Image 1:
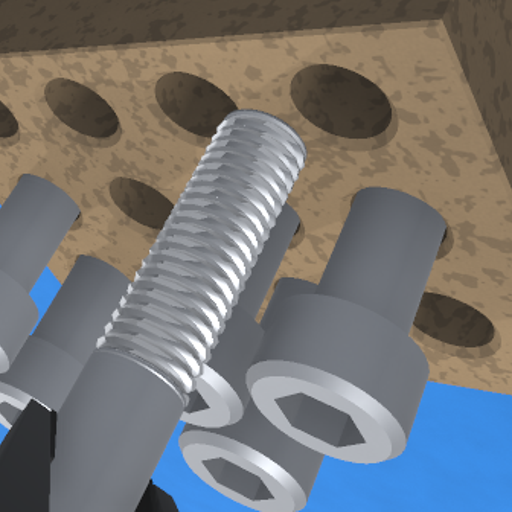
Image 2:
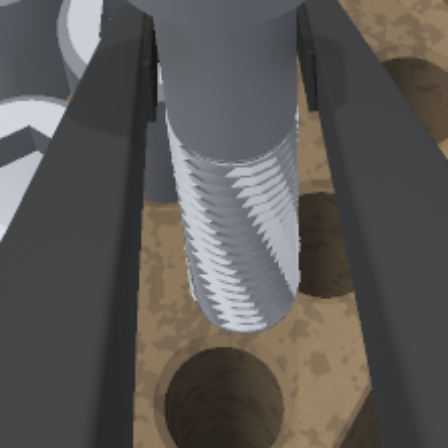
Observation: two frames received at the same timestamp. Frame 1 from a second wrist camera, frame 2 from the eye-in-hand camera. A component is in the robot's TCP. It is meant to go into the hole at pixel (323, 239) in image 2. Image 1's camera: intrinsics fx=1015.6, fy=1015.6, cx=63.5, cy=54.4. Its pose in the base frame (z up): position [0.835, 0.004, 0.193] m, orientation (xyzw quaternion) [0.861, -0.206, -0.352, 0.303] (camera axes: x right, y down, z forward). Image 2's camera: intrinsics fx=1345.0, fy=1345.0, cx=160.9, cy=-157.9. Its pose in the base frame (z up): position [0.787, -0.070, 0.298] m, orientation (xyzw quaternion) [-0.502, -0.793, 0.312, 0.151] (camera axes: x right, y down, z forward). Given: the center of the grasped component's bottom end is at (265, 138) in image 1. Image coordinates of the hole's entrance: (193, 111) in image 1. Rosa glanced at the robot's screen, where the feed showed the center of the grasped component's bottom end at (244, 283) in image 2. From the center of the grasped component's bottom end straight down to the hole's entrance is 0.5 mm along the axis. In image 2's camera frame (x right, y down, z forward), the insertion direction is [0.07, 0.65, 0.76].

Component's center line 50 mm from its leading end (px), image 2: (234, 141)
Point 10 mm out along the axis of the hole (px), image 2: (324, 216)

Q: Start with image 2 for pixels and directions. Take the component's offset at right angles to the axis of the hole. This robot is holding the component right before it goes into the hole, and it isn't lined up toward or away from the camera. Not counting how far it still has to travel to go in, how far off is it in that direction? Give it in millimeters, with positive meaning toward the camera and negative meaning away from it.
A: +8.7 mm

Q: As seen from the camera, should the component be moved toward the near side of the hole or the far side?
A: far
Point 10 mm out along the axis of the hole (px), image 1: (174, 143)
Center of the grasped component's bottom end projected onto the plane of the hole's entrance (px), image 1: (265, 136)
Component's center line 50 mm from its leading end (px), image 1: (163, 332)
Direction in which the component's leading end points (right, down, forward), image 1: [0.49, -0.69, 0.54]
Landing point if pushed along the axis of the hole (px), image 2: (244, 284)

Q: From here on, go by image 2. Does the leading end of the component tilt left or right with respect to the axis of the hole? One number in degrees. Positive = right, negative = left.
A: 0

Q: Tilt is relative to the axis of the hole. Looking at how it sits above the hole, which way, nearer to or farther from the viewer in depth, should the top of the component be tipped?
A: Toward the viewer

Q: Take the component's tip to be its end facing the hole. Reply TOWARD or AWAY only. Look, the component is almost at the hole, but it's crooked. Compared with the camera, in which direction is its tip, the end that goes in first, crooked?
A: TOWARD
